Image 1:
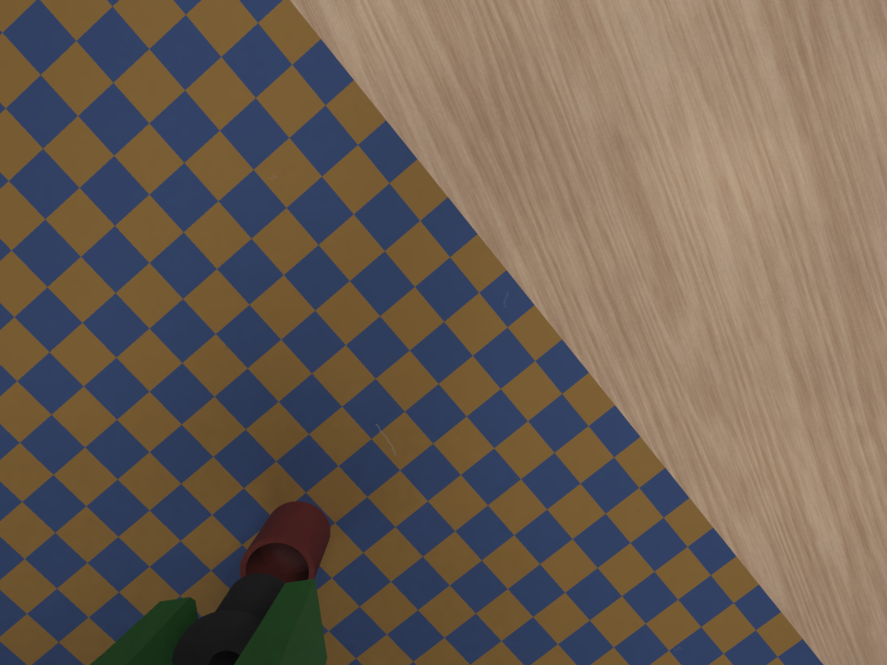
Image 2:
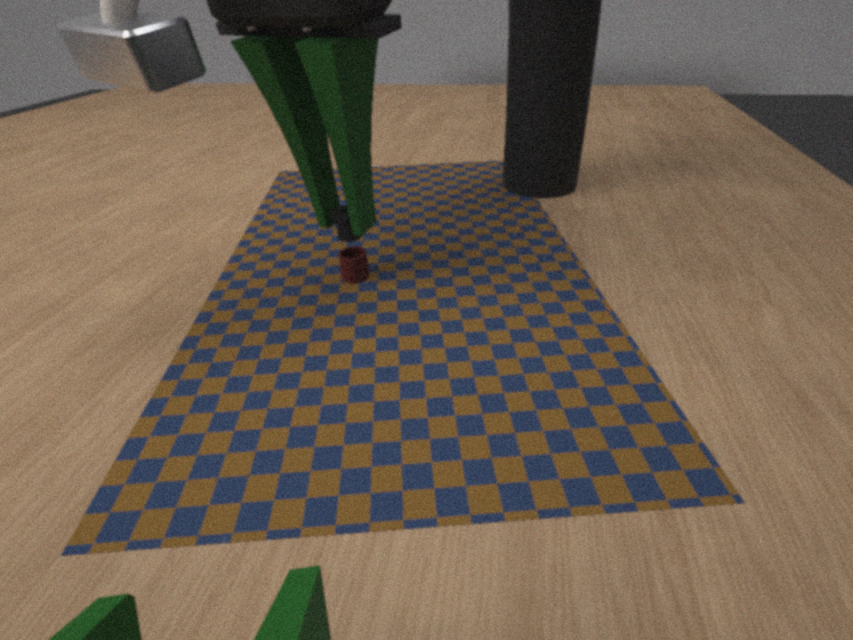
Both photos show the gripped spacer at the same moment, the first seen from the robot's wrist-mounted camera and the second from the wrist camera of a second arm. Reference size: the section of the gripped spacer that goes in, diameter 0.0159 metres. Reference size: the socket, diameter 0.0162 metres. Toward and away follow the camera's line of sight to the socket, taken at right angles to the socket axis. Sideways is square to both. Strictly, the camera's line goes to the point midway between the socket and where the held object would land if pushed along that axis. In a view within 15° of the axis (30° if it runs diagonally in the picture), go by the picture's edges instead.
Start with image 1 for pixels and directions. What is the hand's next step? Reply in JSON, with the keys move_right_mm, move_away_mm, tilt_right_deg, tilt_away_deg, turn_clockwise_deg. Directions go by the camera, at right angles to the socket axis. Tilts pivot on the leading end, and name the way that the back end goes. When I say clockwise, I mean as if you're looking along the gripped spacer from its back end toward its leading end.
{"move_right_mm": -0.1, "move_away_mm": 0.0, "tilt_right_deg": 1, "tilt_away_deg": 0, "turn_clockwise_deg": 0}

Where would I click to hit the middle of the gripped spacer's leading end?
[260, 604]

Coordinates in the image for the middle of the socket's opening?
[277, 571]

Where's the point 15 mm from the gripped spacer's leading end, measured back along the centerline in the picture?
[232, 656]

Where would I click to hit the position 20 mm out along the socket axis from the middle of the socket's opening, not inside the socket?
[246, 631]

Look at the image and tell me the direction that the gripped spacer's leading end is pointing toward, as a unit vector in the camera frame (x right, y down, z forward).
[-0.03, -0.13, 0.99]

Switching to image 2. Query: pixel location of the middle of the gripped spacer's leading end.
[350, 236]

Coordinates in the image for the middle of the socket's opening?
[352, 252]

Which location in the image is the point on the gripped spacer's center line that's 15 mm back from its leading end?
[347, 215]

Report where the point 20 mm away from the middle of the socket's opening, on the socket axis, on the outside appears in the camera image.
[348, 224]

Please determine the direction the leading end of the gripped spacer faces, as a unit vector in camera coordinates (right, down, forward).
[0.03, 0.81, 0.59]

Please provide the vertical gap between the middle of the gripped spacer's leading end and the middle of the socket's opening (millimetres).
11.9 mm

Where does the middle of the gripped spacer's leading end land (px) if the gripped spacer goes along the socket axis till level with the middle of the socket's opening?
[352, 252]

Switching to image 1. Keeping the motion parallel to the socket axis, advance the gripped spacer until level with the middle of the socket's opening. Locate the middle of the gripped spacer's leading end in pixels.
[277, 571]
